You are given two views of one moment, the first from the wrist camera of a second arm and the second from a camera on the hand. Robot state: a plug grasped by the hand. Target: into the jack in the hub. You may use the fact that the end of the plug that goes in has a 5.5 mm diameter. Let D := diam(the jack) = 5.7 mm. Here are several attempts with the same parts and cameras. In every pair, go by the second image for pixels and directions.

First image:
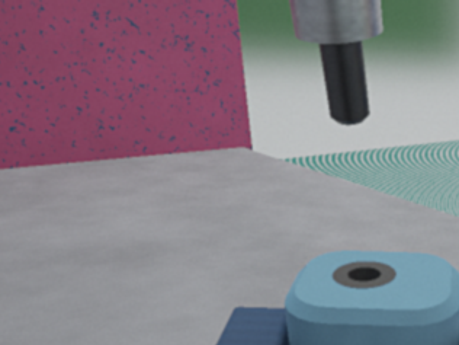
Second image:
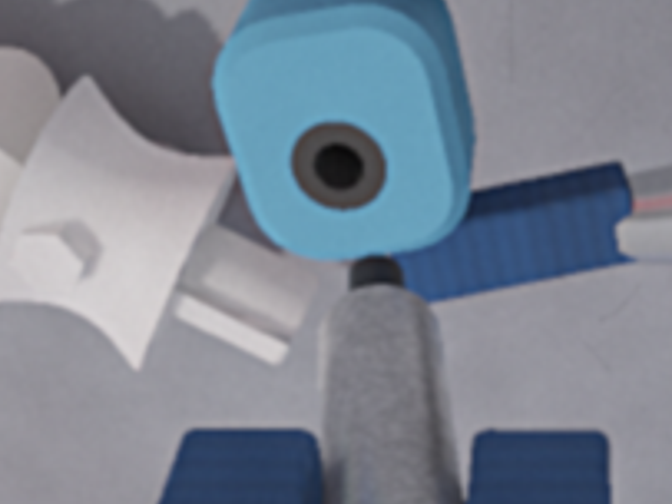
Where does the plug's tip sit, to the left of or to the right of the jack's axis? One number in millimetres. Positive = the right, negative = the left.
6
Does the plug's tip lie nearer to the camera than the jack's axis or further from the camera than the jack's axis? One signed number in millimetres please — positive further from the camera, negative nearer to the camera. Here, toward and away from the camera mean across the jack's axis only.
-4
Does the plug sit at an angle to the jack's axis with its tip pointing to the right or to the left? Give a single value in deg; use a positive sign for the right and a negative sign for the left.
-8.4
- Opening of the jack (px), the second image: (338,166)

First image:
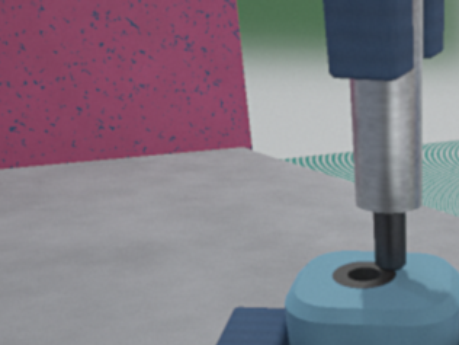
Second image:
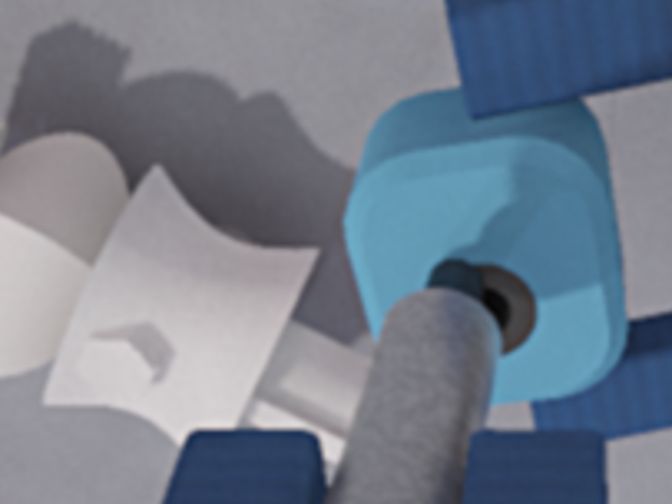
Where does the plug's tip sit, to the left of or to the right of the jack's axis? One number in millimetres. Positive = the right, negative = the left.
-3
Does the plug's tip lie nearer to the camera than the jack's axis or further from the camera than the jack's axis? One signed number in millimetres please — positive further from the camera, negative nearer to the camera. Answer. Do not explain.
-4
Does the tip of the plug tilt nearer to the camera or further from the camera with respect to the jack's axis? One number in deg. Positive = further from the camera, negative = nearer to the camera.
-1.4
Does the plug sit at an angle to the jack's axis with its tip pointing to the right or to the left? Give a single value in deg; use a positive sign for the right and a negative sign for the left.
3.8
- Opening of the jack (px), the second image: (482,312)

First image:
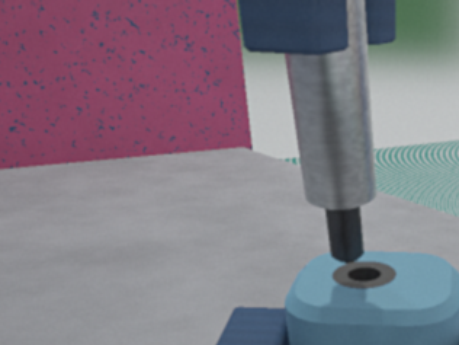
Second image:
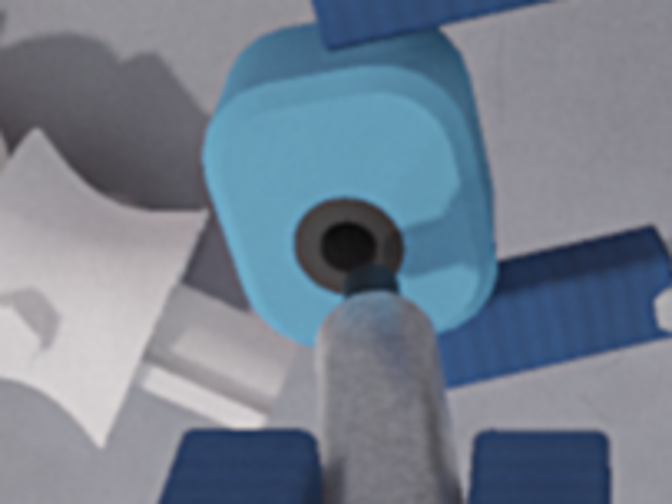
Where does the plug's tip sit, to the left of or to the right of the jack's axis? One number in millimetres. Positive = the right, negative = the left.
3
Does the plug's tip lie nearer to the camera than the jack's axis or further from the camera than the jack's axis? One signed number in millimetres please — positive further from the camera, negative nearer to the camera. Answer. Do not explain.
1
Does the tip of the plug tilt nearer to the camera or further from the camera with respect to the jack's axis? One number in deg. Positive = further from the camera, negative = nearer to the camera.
1.6
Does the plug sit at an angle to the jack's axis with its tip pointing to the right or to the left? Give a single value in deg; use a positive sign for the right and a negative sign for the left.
-6.0
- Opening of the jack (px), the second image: (348,247)

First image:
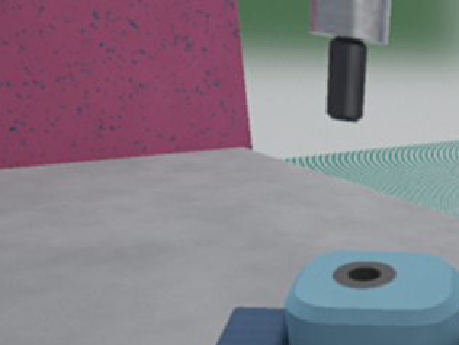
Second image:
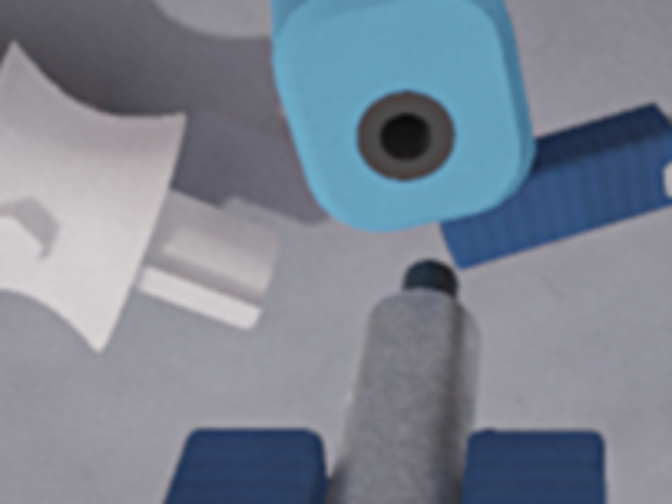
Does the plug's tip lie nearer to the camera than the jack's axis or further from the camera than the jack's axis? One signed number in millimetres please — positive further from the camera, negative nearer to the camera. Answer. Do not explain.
2
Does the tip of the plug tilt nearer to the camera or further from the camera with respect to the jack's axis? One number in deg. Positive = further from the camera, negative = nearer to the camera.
5.2
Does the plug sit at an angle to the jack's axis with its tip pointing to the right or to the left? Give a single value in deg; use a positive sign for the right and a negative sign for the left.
9.6
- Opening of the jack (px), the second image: (406,137)

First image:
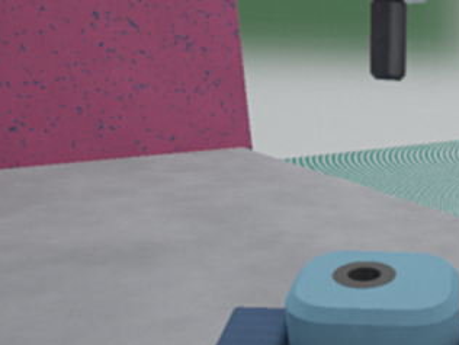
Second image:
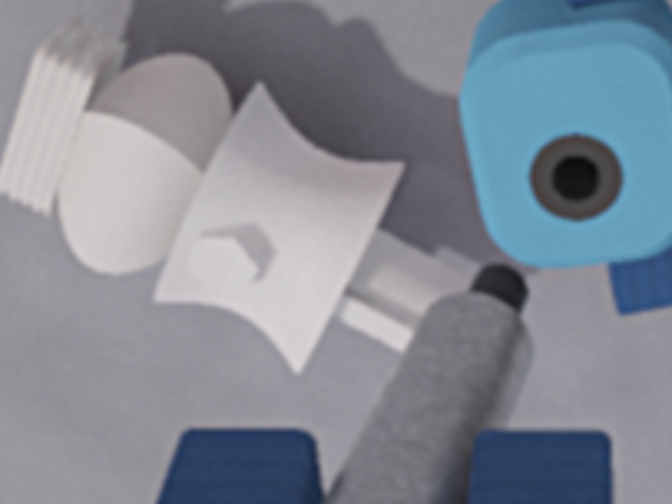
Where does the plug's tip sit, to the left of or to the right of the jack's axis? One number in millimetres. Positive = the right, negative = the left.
-7
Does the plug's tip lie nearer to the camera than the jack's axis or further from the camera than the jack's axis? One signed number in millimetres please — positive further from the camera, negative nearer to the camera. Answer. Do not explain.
-3
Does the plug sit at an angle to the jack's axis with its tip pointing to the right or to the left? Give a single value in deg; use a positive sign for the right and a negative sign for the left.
9.7
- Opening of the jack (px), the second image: (576,178)
